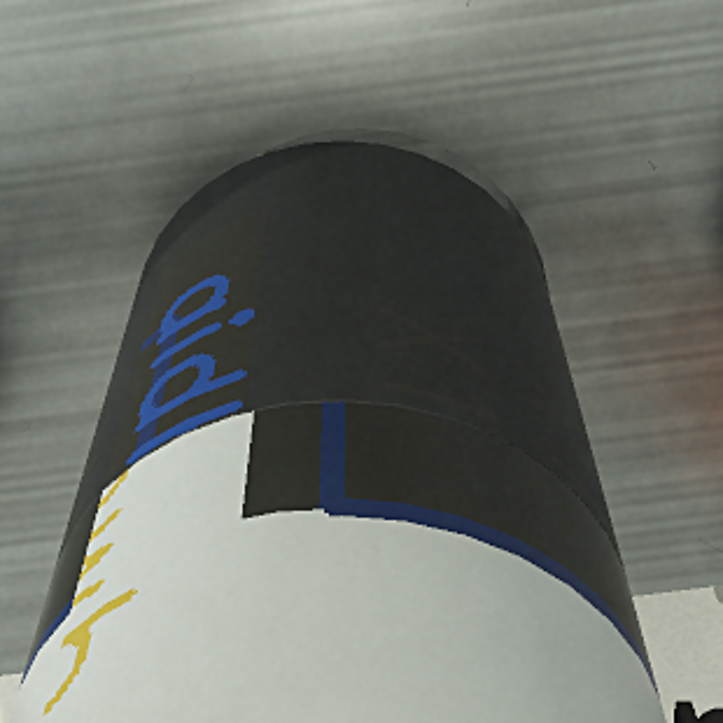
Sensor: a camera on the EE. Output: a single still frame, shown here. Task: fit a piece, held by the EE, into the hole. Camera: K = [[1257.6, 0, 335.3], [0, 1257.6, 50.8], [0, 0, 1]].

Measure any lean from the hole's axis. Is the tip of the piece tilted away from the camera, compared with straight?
No

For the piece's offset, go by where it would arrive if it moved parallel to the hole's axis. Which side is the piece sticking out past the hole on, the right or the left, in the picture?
left

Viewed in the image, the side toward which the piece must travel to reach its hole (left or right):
Right

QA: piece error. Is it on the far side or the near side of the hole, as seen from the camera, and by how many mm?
Near side, 2.6 mm
